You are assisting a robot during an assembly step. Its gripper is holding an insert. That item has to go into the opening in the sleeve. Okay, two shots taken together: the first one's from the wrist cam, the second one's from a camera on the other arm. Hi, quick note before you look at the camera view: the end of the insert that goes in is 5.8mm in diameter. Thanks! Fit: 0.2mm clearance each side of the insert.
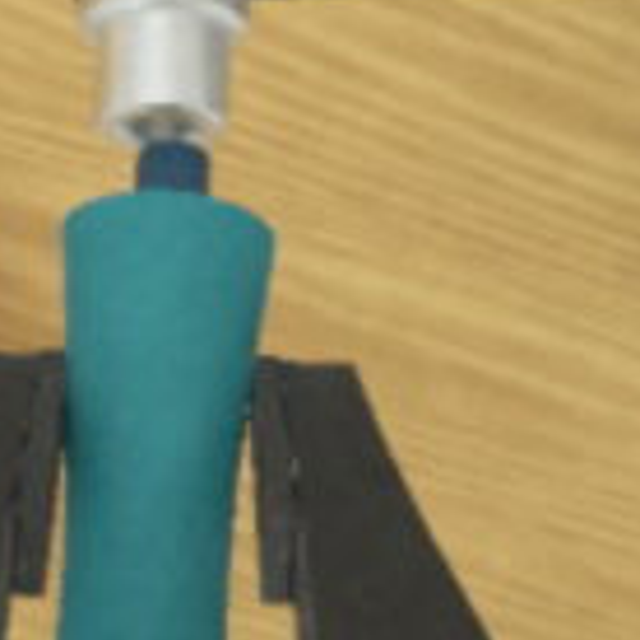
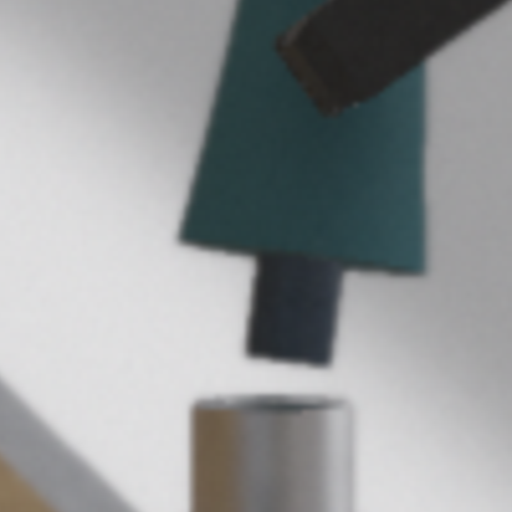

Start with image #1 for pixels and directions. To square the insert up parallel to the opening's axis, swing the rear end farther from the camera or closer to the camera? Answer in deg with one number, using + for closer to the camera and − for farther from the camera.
-8

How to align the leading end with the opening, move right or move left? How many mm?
Left, 1 mm

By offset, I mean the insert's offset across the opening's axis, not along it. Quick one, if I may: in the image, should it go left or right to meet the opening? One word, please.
left

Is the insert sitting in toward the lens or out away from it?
in
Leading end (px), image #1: (174, 155)
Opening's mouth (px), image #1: (159, 130)
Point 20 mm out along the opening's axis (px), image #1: (151, 391)
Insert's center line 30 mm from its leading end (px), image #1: (147, 552)
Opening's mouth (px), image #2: (271, 398)
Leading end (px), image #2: (286, 364)
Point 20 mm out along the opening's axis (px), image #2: (271, 86)
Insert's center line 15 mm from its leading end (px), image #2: (317, 131)
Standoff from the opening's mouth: 2 mm
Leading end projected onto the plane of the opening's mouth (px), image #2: (286, 400)
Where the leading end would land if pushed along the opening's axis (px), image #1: (175, 127)
